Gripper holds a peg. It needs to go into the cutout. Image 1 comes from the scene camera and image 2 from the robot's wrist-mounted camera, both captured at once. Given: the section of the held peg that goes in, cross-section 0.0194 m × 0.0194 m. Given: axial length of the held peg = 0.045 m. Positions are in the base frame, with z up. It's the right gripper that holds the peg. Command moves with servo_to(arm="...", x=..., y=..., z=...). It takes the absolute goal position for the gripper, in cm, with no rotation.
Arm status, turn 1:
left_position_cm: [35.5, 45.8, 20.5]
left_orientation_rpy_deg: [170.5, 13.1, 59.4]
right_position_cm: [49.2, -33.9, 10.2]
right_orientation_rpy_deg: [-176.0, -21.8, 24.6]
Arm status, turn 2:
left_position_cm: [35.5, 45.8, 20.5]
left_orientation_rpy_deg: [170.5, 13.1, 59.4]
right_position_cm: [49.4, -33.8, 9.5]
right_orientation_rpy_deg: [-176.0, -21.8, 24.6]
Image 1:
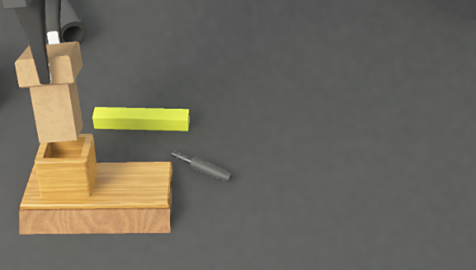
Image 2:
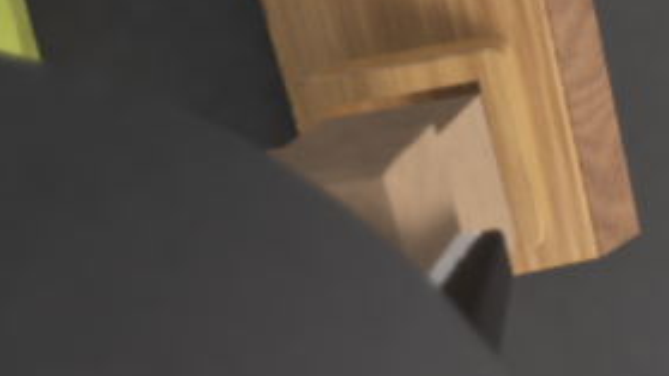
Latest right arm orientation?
[-176.0, -21.8, 24.6]
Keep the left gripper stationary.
servo_to(arm="left", x=35.5, y=45.8, z=20.5)
